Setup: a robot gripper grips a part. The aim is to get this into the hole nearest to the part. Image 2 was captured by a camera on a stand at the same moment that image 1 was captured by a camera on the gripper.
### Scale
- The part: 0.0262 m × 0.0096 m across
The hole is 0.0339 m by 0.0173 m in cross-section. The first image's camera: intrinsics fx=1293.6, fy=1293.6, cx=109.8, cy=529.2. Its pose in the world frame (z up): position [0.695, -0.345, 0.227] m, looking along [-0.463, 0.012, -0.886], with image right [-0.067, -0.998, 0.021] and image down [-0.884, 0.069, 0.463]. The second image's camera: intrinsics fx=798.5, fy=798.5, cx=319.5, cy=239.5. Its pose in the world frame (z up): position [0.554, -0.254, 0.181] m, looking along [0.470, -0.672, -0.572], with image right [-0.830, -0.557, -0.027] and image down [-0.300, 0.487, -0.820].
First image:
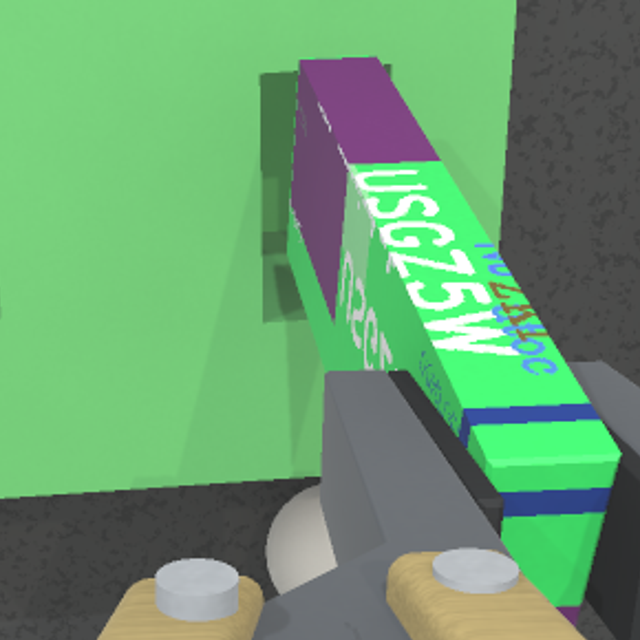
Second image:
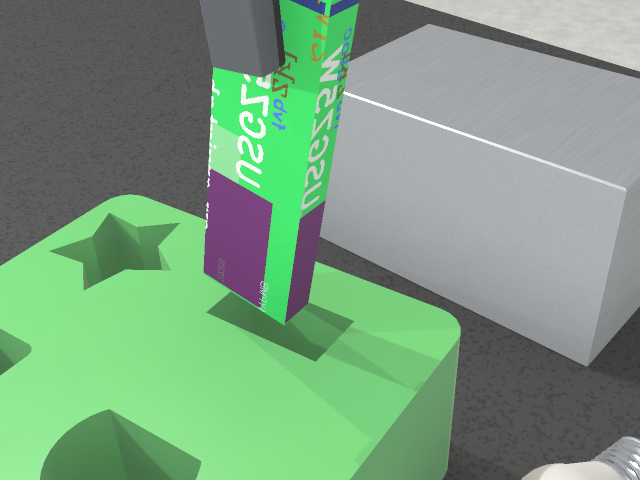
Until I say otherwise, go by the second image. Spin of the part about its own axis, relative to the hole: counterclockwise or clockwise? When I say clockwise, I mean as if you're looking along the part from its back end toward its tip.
Clockwise
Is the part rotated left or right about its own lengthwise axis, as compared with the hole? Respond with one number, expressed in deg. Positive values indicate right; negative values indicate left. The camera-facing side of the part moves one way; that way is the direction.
-2.0
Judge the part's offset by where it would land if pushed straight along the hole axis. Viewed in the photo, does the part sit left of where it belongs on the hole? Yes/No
Yes
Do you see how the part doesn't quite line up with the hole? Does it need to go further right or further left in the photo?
It needs to go further right.
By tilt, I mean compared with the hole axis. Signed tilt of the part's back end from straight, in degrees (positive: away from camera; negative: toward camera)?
-6.5°
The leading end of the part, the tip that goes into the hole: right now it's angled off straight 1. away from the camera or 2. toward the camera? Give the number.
1
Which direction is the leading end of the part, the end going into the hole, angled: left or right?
left
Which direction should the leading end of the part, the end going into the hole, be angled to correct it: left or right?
right
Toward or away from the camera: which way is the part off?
Away from the camera
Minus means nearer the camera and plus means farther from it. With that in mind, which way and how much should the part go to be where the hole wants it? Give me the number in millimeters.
-4 mm
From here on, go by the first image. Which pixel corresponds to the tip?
(328, 158)
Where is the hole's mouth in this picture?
(324, 199)
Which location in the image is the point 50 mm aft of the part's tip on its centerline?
(415, 354)
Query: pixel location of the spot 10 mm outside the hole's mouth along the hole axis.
(337, 217)
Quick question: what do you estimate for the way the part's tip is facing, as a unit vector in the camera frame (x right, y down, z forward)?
[-0.04, -0.62, 0.79]
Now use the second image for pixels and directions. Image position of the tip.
(255, 290)
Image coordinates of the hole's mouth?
(279, 316)
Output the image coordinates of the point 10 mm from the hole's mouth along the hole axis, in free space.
(277, 285)
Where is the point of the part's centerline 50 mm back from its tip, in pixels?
(272, 121)
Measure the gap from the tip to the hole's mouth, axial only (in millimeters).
6 mm
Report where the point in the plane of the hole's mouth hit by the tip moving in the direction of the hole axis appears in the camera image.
(256, 308)
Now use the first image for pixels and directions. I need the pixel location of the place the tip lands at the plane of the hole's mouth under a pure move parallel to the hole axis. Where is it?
(321, 148)
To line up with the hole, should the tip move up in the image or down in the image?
Down
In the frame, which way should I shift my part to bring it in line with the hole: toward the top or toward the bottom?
bottom
